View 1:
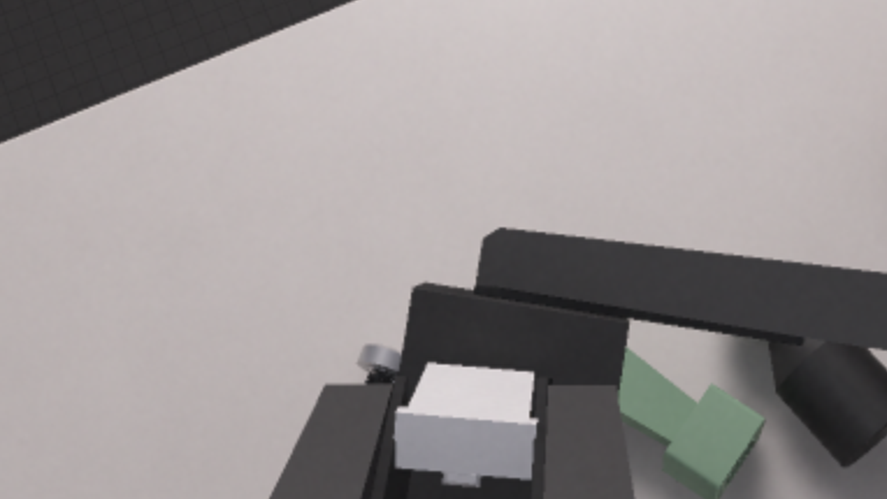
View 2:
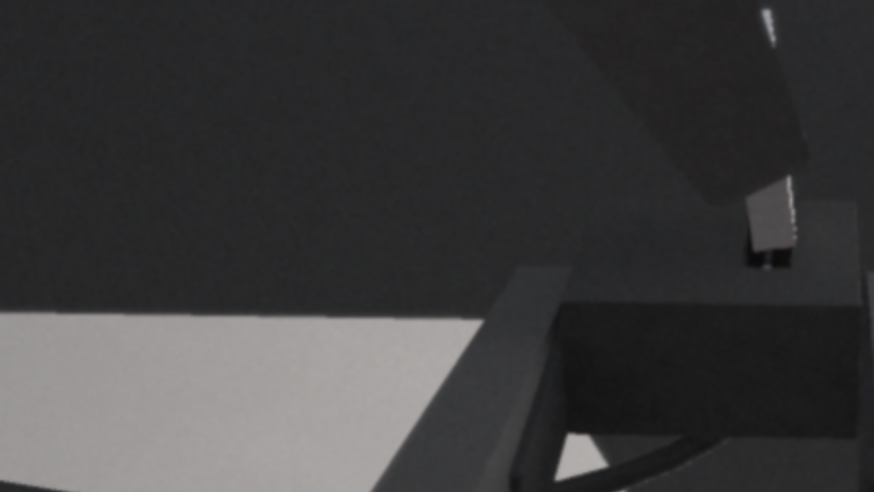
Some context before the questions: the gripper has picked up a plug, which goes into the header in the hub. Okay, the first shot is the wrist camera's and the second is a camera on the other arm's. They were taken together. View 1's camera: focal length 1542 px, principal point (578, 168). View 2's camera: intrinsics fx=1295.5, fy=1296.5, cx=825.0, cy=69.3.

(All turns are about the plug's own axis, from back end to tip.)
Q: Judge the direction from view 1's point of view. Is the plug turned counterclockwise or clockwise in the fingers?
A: clockwise

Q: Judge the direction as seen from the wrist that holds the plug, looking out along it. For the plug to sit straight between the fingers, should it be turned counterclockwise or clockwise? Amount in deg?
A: counterclockwise, 5 deg

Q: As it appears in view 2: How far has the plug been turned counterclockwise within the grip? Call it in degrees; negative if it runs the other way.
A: -5

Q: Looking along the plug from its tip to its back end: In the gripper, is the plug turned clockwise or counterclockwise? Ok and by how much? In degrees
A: counterclockwise, 5 deg
